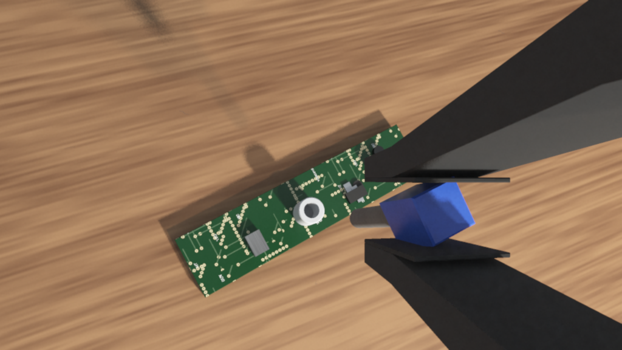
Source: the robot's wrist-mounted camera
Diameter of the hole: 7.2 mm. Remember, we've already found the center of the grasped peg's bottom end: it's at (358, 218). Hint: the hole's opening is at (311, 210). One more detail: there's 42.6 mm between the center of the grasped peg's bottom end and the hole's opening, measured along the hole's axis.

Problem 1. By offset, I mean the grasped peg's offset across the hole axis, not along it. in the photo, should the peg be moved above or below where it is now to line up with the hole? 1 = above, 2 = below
1

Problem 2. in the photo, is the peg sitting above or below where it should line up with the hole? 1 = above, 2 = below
2

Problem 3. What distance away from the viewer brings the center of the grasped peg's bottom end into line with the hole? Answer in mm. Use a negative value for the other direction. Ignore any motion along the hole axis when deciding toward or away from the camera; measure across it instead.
-4.4

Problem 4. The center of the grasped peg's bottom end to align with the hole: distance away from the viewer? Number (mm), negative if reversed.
-4.4

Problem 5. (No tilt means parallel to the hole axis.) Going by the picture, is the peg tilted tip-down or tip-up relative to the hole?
tip-up
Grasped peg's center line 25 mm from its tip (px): (386, 215)
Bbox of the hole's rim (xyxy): [303, 202, 319, 218]
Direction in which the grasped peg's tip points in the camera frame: [-0.24, 0.11, 0.96]
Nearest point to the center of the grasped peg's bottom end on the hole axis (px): (338, 197)
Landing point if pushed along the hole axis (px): (327, 226)
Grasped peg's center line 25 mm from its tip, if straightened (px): (385, 211)
